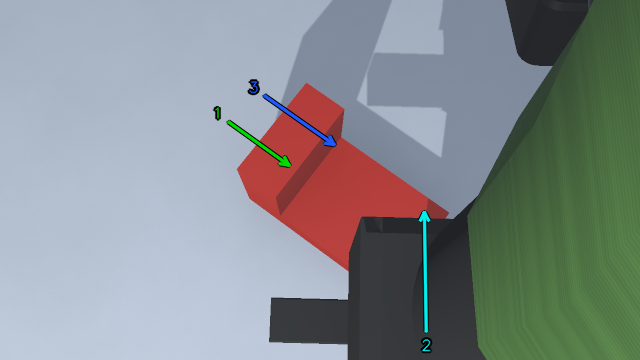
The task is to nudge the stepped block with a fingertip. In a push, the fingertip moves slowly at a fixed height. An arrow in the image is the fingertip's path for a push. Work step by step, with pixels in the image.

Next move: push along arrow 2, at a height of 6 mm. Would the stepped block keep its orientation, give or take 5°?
Center of mass: (328, 187)
Path: (426, 331) to (424, 212)
Looking along the push, its line passes 42 mm right of the center of mass.
Pushing on the right turns it counterclockwise.
Answer: No.
